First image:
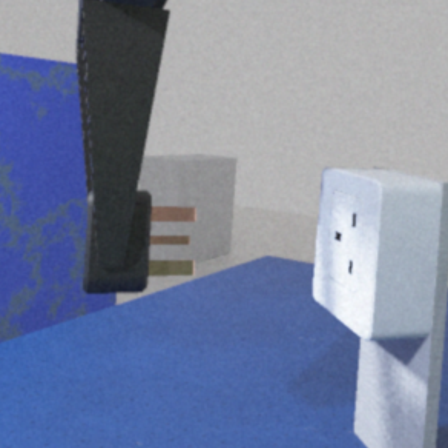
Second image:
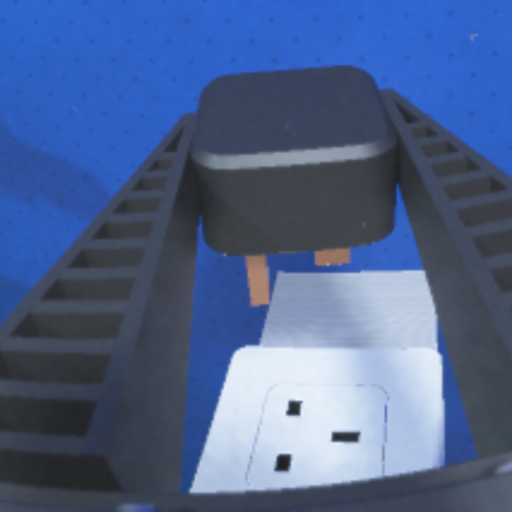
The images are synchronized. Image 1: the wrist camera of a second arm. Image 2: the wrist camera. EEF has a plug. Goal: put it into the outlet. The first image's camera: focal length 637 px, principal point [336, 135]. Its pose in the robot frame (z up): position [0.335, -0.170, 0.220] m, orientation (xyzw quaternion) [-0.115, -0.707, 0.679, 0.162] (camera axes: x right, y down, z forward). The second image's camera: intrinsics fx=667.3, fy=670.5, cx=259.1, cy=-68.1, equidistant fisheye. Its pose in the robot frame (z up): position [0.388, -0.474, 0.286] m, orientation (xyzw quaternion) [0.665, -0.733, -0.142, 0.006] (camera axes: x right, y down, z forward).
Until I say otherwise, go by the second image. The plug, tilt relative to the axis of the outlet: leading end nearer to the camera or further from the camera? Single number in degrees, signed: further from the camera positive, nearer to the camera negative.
0

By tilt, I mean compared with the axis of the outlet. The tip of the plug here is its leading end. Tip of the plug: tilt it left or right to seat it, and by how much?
Right by 2°

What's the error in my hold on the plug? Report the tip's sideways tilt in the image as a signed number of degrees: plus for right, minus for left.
-2°

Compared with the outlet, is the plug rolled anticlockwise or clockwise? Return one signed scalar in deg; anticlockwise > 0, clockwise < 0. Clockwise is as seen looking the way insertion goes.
11

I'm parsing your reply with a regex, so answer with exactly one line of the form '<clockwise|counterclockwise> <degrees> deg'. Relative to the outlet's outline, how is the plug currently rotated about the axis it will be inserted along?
counterclockwise 11 deg

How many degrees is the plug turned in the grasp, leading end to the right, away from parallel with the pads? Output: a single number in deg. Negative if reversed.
-3
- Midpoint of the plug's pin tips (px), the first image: [191, 240]
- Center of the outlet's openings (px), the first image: [344, 239]
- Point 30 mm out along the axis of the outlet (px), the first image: [284, 239]
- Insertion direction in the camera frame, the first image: [0.92, 0.06, 0.39]
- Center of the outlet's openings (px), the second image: [320, 436]
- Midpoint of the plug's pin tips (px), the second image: [300, 263]
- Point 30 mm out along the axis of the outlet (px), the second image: [313, 376]
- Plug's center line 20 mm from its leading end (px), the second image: [296, 196]
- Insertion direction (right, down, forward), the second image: [0.12, 0.97, 0.20]
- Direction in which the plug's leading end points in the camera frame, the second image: [0.08, 0.98, 0.20]
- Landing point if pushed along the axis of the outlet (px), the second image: [320, 436]
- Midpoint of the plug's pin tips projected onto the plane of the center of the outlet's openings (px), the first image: [344, 239]

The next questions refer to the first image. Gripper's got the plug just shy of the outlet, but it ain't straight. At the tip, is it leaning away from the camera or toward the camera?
Toward

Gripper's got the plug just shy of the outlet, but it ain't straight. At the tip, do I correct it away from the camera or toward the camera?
Away
